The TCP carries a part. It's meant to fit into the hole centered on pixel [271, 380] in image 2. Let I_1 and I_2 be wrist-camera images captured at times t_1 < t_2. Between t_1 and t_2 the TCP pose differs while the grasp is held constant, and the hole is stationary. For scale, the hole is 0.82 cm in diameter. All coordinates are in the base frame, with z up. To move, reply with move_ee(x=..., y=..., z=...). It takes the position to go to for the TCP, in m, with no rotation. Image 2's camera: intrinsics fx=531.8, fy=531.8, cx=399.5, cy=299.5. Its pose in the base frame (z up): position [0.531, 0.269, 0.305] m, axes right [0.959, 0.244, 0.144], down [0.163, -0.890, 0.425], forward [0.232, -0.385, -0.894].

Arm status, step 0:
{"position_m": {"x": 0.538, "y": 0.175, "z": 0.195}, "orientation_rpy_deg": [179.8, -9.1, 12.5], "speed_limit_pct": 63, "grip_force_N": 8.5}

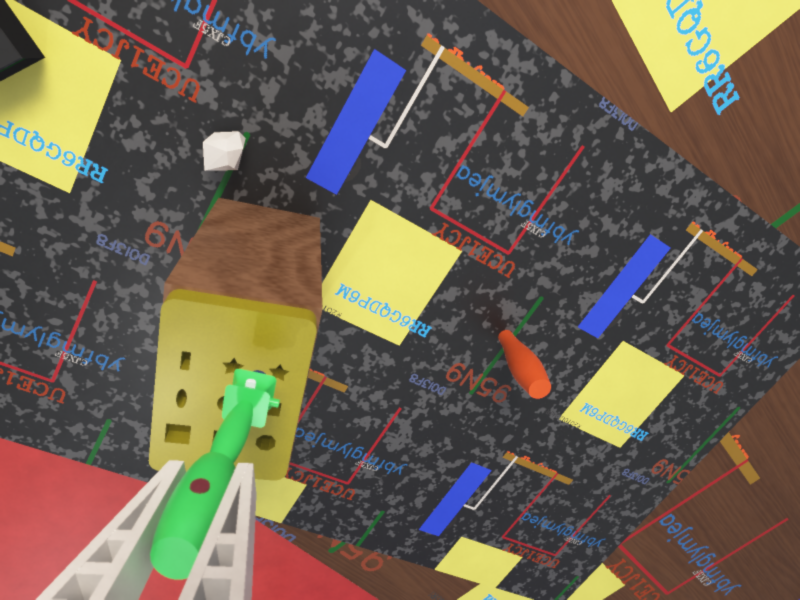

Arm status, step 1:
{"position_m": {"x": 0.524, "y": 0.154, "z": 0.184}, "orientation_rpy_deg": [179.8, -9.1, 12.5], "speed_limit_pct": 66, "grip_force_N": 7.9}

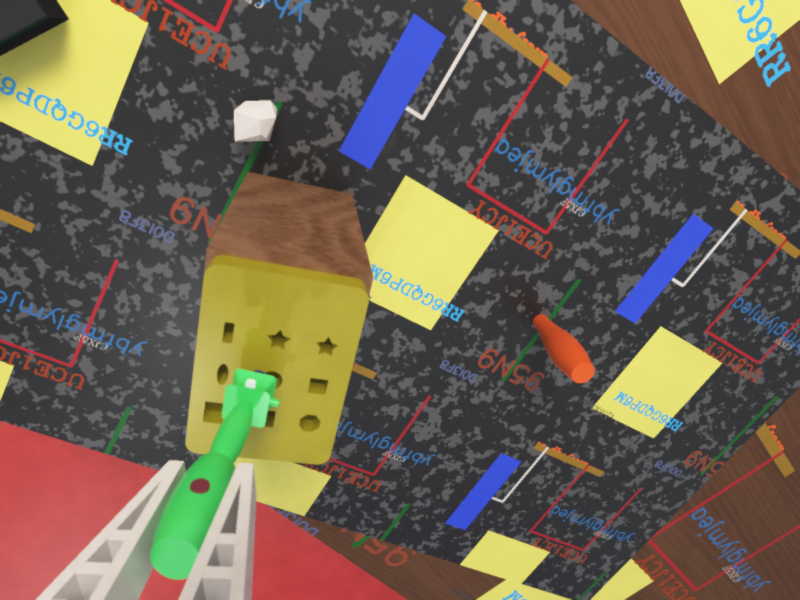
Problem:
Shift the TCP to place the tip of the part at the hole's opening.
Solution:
move_ee(x=0.529, y=0.153, z=0.183)
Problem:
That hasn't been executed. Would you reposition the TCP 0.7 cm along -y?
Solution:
move_ee(x=0.524, y=0.147, z=0.184)
